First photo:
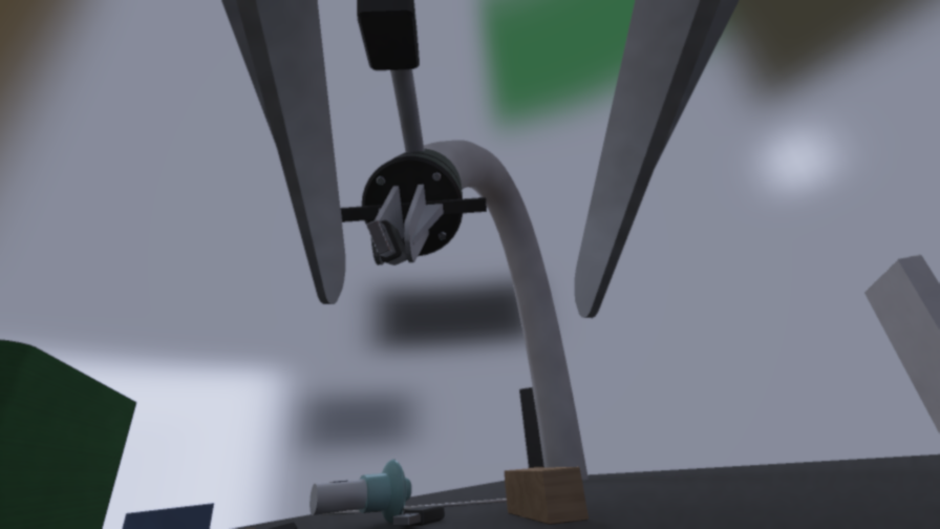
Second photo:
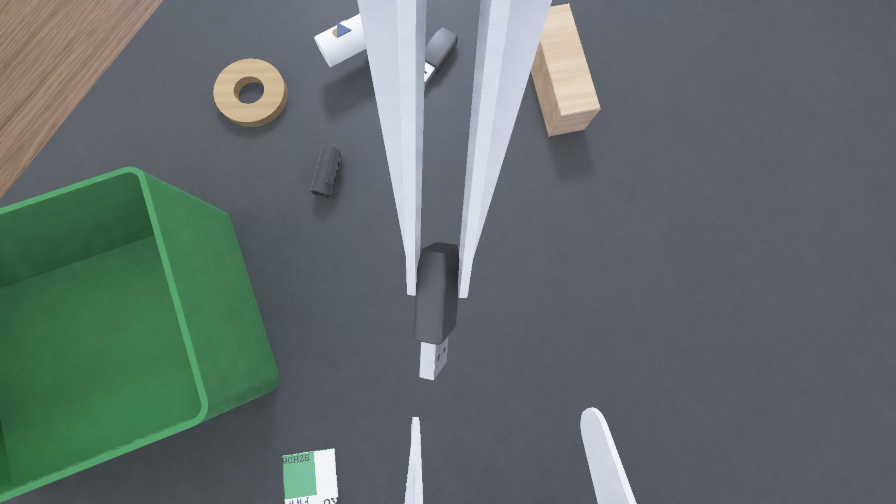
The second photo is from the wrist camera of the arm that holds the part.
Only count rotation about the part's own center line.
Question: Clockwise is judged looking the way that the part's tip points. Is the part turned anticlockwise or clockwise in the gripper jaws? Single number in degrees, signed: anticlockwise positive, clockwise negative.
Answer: -19
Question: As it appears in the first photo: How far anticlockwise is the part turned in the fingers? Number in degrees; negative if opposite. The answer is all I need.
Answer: +19
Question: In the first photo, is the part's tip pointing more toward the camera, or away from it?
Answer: Toward
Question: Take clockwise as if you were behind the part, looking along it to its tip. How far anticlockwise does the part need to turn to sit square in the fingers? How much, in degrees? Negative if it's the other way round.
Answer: +19
